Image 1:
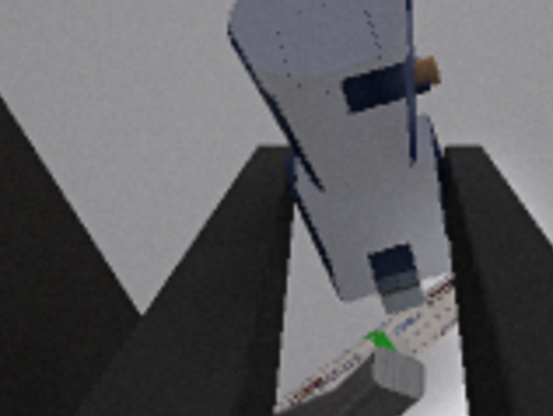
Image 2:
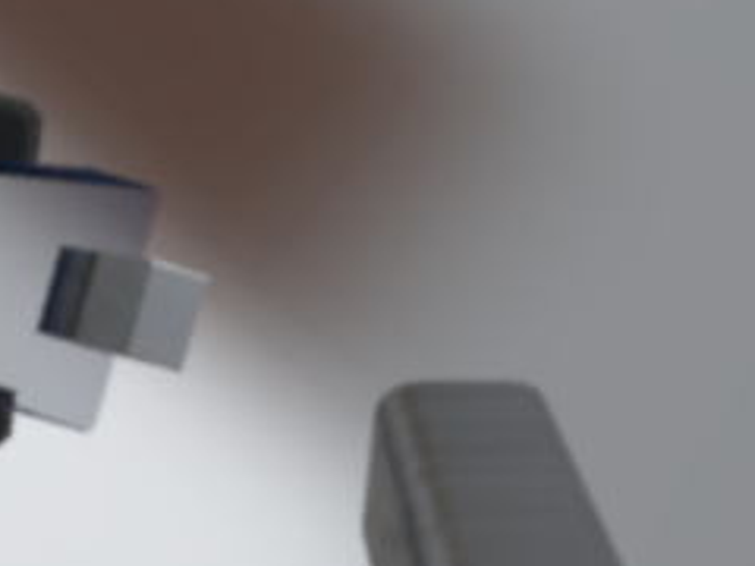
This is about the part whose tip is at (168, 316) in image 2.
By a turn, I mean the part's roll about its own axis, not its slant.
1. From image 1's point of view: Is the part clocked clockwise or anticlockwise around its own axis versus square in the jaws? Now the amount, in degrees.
anticlockwise, 14.3 deg

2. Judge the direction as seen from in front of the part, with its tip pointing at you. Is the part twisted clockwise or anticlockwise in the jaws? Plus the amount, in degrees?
clockwise, 14.3 deg
